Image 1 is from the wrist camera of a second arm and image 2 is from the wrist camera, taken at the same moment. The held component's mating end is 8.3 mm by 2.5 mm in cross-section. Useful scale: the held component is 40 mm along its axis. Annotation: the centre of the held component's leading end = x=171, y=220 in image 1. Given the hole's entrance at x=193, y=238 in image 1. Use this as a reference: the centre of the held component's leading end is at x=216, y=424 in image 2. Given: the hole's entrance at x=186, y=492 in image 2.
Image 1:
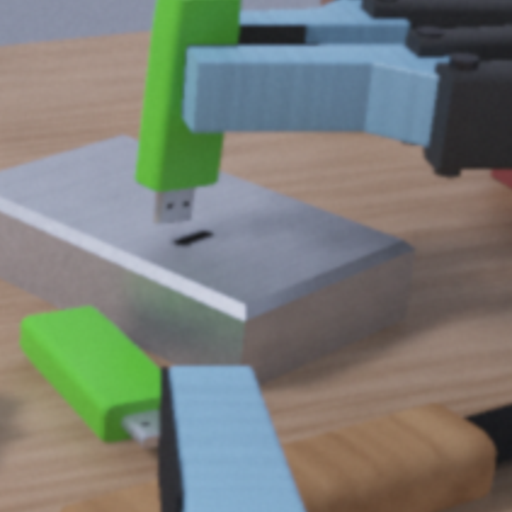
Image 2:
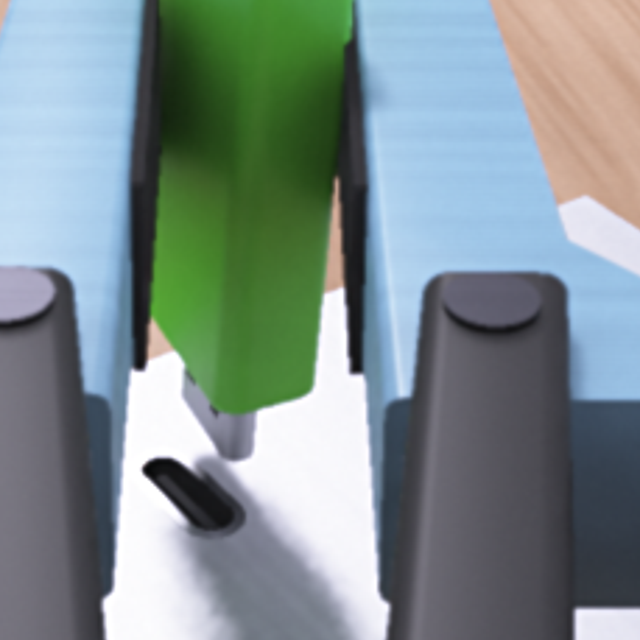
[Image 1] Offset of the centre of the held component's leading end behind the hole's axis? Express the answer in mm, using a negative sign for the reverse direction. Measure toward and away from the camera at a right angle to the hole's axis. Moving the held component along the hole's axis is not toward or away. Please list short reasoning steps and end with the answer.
Image 1: bottom at x=171, y=220, hole at x=193, y=238
Image 2: bottom at x=216, y=424, hole at x=186, y=492
Let g be the gap along the axis, d the offset away from image 1's camera, and s the offset to the right in image 1
s ≈ -4.2 mm
In image 1 it looks 2.8 mm out along the axis: 0.92 g + 0.39 d = 2.8
In image 2 it looks 2.1 mm across the axis (right is positive): 0.96 d - 0.27 s = 2.1
Solving: g = 2.6 mm, d = 1.0 mm
So: 1.0
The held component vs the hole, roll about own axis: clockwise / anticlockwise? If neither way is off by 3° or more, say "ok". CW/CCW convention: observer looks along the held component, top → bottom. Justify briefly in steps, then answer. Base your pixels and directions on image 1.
Across its bottom, its midline runs from x=153, y=223 to x=189, y=218
Matched to the hole, that would run from x=155, y=224 to x=186, y=217
So it's rolled about 9° clockwise
So: Clockwise
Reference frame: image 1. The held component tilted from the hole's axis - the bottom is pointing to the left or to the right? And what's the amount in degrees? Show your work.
Bottom at x=171, y=220
30 mm back along its center line: x=192, y=53
If it were straight, that would be at x=183, y=56
The difference has a component of 9.4 px to the right
At about 5.93 px/mm, that's 9.4 / 5.93 = 1.6 mm
Its top leans asin(1.6 / 30) = 3° that way, so its bottom points to the left
So: 3° left
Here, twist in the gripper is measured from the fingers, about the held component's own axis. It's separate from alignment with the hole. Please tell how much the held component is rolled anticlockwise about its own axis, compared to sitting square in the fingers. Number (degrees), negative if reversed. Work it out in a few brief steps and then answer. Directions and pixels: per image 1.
Across its bottom, its midline runs from x=153, y=223 to x=189, y=218
Square in the fingers, that would run from x=148, y=219 to x=193, y=221
So it's rolled about 26° anticlockwise
So: 26
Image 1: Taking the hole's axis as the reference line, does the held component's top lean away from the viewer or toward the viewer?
Away
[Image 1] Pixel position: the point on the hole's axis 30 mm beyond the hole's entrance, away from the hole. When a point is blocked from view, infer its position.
x=206, y=74
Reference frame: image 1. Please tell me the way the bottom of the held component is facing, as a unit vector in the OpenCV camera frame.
[-0.08, 0.92, 0.39]
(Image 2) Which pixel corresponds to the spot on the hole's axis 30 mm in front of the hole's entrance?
x=183, y=94
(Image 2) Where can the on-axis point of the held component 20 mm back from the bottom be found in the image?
x=235, y=179
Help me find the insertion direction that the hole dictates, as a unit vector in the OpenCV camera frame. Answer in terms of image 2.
[0.01, 0.90, 0.44]
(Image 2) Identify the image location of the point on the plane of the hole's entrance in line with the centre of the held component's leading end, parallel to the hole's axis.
x=216, y=457
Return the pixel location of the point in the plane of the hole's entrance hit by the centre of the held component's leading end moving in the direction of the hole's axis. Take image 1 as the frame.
x=170, y=234
